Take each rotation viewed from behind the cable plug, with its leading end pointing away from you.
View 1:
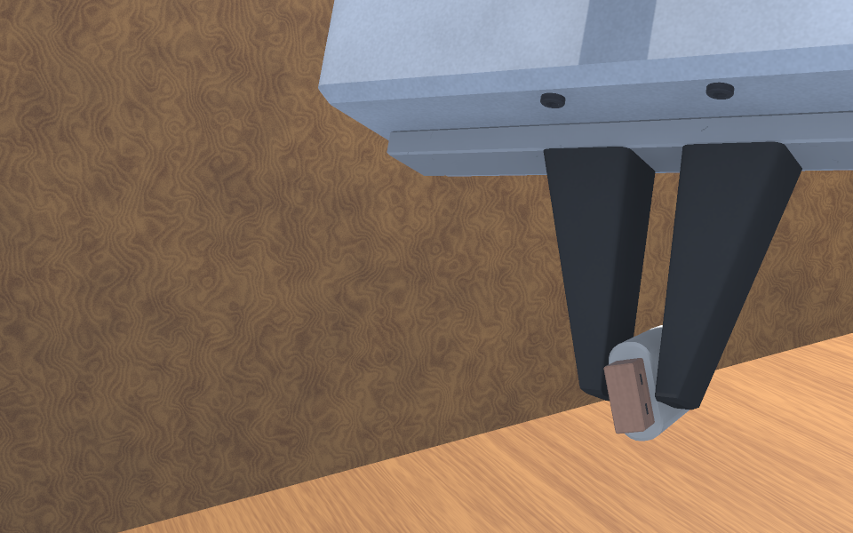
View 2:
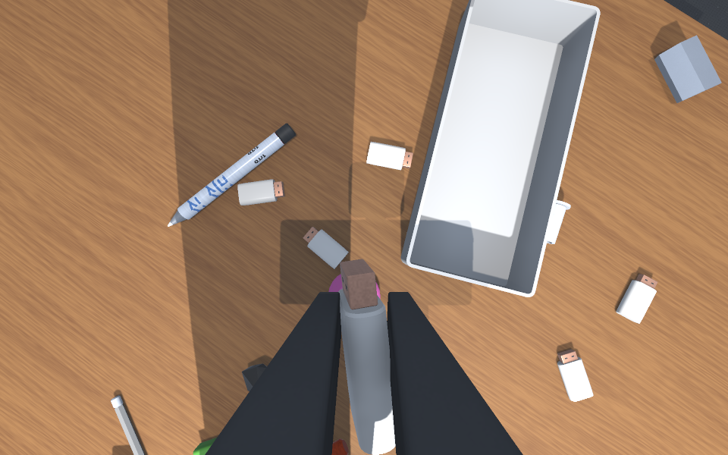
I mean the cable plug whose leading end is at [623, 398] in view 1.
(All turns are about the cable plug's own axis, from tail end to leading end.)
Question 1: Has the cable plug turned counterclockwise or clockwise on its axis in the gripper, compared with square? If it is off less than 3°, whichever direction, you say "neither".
Clockwise
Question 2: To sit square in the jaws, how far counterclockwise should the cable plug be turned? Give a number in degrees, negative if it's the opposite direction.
11
